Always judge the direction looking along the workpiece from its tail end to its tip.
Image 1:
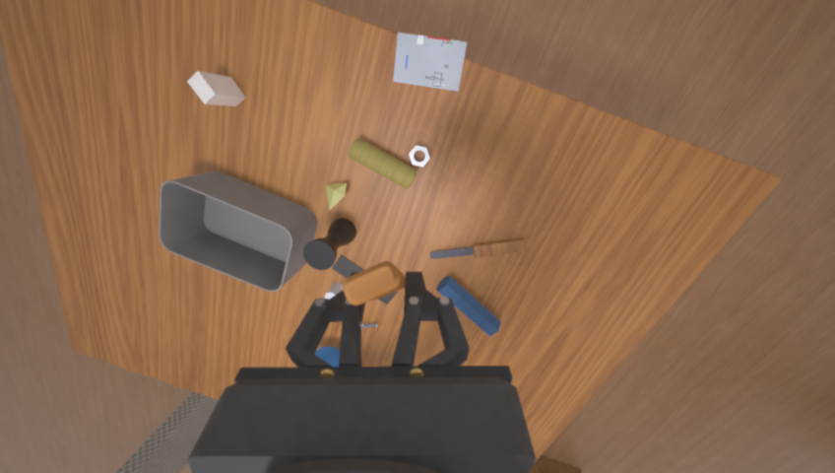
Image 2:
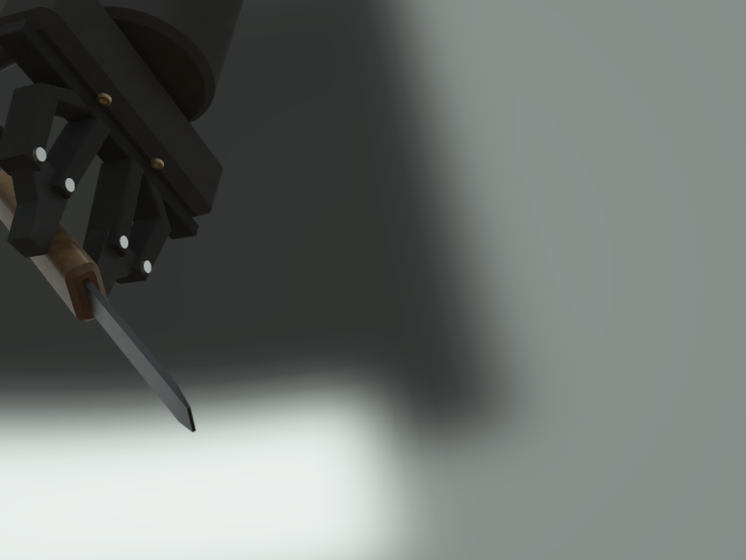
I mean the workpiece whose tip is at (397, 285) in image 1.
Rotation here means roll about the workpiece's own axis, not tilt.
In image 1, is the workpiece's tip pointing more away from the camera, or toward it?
Away
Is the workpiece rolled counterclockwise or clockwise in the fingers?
Counterclockwise
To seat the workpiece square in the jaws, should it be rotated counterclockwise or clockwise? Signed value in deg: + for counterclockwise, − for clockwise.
-24
